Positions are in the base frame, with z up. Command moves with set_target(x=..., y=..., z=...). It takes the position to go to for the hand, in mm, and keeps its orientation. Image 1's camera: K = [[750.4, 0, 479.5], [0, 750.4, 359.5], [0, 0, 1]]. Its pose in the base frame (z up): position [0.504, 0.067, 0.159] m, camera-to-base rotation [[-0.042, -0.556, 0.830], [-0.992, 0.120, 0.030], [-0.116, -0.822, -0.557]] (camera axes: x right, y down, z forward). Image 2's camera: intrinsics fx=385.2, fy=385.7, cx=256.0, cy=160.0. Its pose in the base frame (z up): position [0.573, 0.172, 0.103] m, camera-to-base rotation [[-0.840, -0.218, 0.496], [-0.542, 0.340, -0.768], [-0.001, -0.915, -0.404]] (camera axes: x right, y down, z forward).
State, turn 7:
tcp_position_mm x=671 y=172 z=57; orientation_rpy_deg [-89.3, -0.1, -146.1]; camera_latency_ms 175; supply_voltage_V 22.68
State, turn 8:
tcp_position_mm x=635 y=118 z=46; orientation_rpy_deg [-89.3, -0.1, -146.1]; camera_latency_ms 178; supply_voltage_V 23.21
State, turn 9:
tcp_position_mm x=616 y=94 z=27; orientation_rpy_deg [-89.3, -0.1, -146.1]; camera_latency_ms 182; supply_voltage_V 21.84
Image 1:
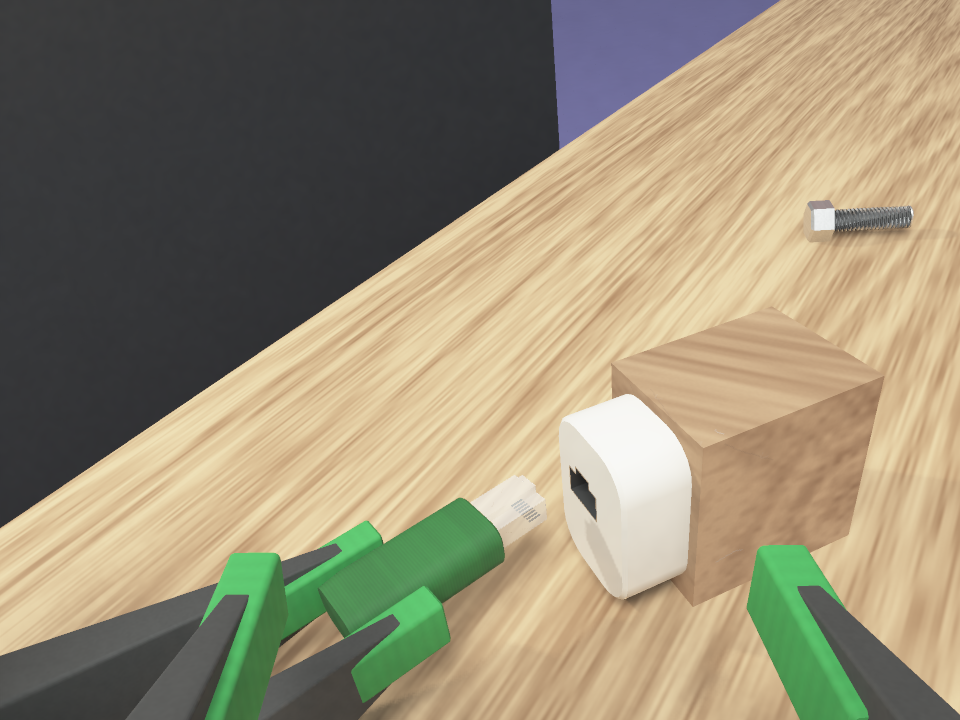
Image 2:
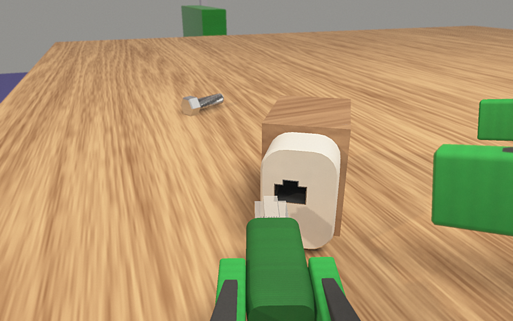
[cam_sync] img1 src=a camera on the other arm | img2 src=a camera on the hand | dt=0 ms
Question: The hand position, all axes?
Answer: x=616 y=94 z=27
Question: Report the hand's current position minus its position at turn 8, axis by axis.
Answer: x=-19 y=-24 z=-19
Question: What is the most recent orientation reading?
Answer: [-89.3, -0.1, -146.1]
